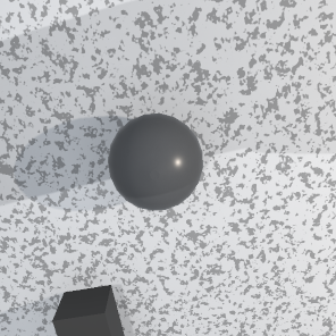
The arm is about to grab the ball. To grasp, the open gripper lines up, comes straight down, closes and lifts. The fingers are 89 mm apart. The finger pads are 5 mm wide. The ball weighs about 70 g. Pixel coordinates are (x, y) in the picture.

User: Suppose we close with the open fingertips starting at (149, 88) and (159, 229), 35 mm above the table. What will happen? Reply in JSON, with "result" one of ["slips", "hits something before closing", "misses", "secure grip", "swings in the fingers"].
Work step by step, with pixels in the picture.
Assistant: Way in: clear.
The fingers overlap it by 26 mm from their tips.
Width at the pads: 58 mm
Once gripped, the pads press on it about 10° from head-on.
Weight: about 70 g
Center of mass: (155, 163), 2 mm horizontally from the middle of where it's gripped
The pads can hold that.
Answer: {"result": "secure grip"}
